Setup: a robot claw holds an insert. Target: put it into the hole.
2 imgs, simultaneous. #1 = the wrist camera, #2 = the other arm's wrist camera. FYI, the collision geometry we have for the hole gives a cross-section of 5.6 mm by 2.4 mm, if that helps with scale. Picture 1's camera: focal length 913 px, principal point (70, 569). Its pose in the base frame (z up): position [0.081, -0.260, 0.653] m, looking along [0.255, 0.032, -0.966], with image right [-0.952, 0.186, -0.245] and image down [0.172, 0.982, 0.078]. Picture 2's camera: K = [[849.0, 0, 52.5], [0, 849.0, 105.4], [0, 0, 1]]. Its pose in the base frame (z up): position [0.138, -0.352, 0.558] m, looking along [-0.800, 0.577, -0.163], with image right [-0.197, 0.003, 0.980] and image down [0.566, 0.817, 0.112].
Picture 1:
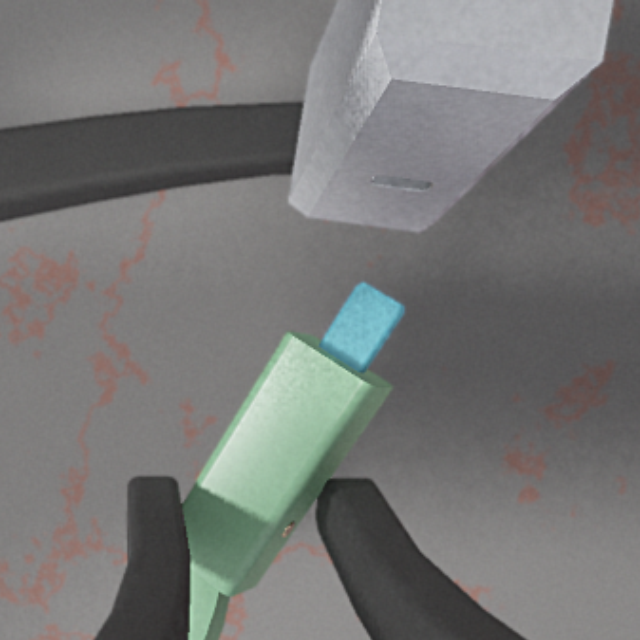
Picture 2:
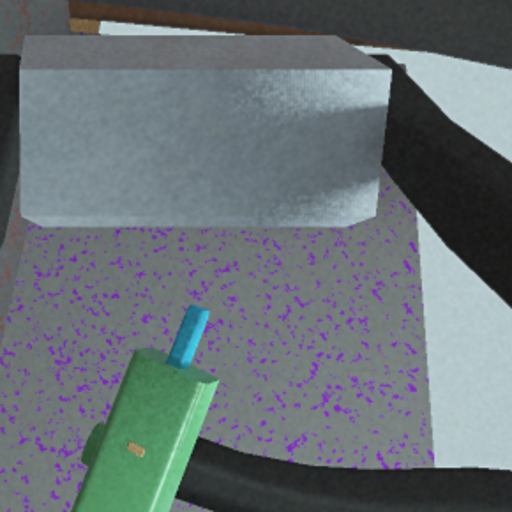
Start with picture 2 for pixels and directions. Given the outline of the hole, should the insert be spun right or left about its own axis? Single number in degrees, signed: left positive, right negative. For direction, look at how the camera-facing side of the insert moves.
-26.2
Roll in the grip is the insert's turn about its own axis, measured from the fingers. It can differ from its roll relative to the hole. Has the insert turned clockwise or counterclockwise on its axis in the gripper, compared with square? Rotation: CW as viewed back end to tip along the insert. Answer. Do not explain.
counterclockwise
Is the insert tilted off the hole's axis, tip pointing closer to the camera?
no
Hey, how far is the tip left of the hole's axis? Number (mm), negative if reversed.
-5.7
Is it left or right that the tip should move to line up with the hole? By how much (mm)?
5.7 mm left
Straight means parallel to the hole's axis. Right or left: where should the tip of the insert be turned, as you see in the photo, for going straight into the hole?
left
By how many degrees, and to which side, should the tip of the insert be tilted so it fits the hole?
18.8° to the left
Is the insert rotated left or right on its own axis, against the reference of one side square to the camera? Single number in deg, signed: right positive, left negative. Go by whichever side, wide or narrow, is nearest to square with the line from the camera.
-10.1
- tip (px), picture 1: (383, 294)
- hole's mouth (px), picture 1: (401, 183)
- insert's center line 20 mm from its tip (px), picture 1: (267, 472)
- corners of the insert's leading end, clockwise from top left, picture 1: (361, 281), (366, 283), (405, 306), (401, 305)
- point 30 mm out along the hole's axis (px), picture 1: (350, 486)
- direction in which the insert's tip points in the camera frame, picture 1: [0.44, -0.78, -0.44]
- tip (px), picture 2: (199, 307)
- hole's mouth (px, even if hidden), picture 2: (153, 202)
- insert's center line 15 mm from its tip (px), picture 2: (151, 433)
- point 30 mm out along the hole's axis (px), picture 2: (145, 432)
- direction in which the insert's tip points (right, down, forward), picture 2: [0.38, -0.92, 0.09]
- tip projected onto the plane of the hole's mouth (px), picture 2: (205, 206)
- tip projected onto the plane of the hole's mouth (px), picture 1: (406, 159)
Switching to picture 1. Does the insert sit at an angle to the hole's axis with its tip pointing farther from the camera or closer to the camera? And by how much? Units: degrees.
18.7 deg closer
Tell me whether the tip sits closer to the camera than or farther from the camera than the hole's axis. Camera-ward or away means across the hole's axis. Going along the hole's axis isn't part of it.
closer
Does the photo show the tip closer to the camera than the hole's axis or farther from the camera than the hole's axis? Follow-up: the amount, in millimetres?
5.7 mm closer
